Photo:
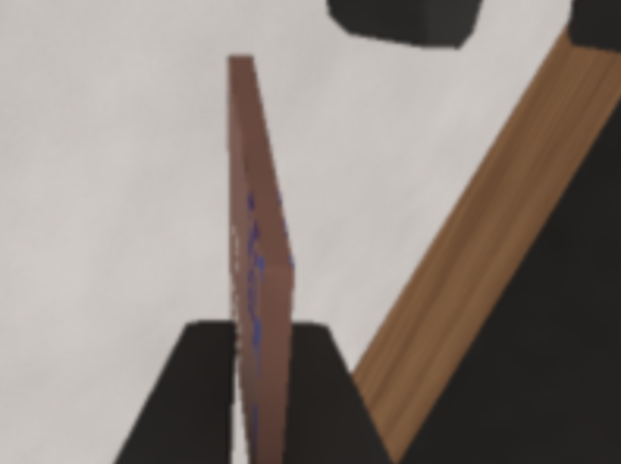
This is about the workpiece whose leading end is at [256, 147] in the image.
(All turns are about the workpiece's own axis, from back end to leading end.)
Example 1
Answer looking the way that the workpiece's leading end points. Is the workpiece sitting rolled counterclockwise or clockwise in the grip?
Clockwise
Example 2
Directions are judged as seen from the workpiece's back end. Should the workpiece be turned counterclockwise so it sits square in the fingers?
Yes
